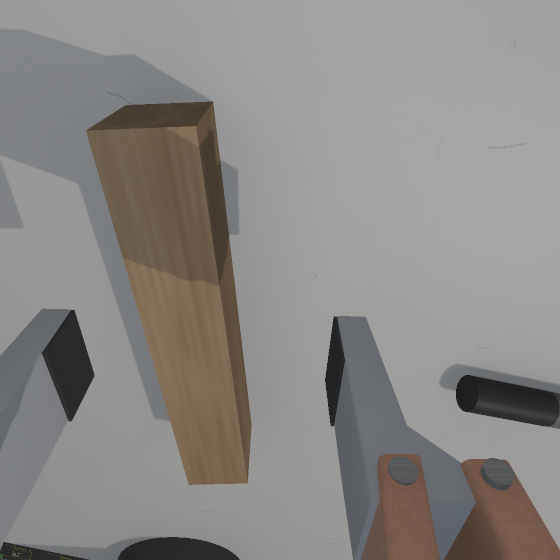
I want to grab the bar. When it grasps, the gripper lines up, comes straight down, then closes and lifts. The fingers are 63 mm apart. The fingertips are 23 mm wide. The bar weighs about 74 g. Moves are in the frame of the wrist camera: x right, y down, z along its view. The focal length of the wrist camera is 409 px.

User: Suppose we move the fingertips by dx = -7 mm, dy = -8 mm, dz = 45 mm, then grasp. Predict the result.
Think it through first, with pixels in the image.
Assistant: Open fingertips: (123, 302) and (294, 306)
Their height above the table: 11 mm
Way in: clear.
The fingers overlap it by 20 mm from their tips.
Width at the pads: 26 mm
Once gripped, the pads press on it head-on.
Weight: about 74 g
Center of mass: (198, 330), 9 mm horizontally from the middle of where it's gripped
The pads can hold that.
Answer: It's held firmly, and lifts cleanly.

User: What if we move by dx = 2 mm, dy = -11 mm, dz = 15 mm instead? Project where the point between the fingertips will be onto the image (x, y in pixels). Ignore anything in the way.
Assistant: (223, 302)

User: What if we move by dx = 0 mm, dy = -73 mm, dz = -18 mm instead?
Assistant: (193, 23)
